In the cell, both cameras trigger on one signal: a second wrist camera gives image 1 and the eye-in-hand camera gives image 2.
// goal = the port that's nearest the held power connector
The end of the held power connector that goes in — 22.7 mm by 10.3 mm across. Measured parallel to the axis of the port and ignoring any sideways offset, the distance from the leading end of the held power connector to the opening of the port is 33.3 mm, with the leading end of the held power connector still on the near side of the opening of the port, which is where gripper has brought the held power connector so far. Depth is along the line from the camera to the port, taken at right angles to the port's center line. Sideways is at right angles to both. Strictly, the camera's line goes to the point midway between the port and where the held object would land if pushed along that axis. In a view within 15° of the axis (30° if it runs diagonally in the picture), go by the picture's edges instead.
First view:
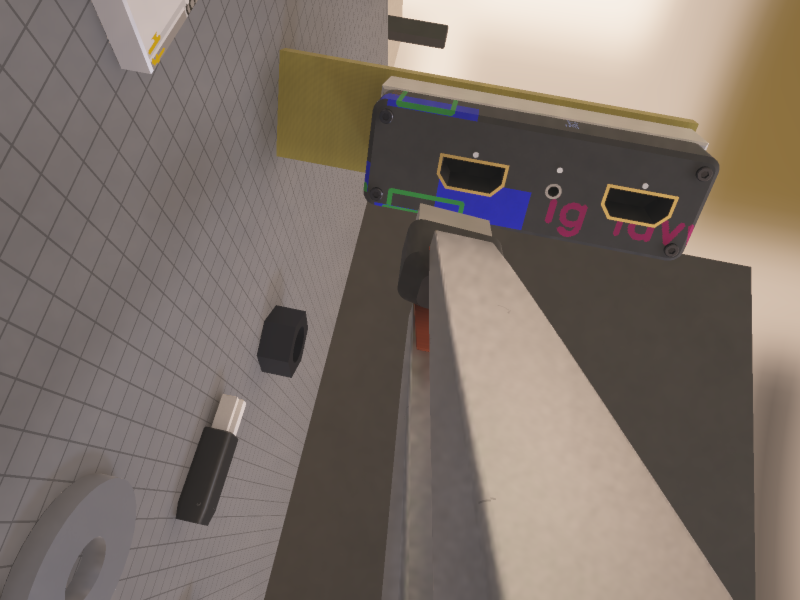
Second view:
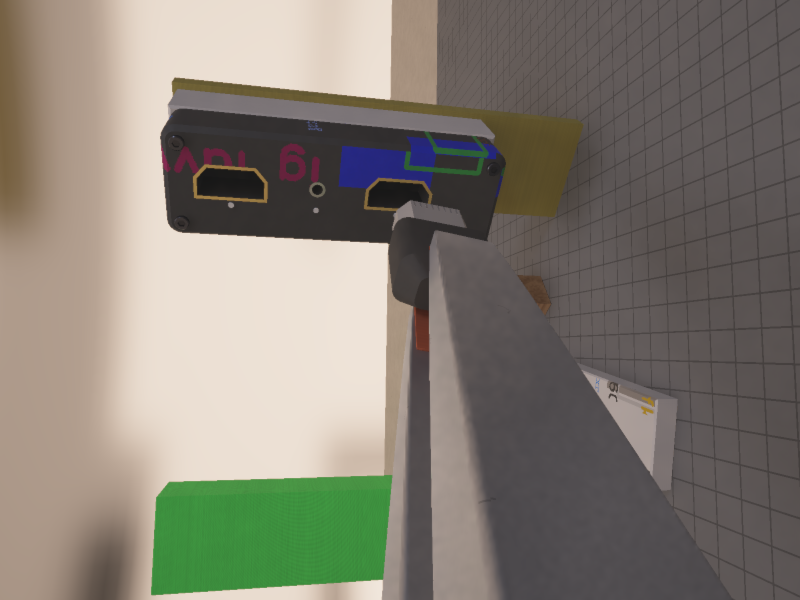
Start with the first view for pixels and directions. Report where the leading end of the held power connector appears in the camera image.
(450, 226)
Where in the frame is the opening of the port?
(471, 176)
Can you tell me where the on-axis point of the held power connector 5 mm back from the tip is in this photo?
(450, 232)
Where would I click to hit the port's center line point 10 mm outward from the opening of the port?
(470, 185)
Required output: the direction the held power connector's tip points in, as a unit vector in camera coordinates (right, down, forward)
[0.06, -0.51, 0.86]
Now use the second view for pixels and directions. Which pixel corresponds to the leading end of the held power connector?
(430, 219)
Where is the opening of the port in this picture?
(399, 195)
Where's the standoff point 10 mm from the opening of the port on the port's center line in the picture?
(403, 206)
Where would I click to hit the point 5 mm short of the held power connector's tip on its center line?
(432, 226)
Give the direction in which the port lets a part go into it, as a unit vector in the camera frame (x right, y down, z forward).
[-0.15, -0.55, 0.82]
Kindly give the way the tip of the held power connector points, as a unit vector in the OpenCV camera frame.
[-0.06, -0.55, 0.83]
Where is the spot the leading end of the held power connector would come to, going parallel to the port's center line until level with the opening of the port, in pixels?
(412, 179)
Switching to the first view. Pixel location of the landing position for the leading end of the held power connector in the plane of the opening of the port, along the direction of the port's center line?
(456, 191)
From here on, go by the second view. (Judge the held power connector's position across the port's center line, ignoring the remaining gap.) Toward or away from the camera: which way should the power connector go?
Away from the camera
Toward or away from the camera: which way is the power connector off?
Toward the camera
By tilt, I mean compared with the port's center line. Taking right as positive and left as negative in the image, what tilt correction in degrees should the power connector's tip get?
-4°
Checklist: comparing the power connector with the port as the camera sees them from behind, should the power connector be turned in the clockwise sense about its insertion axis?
No
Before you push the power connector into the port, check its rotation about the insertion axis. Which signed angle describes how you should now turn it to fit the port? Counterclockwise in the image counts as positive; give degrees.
+6°
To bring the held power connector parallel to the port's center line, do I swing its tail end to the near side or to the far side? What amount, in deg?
2 degrees to the far side
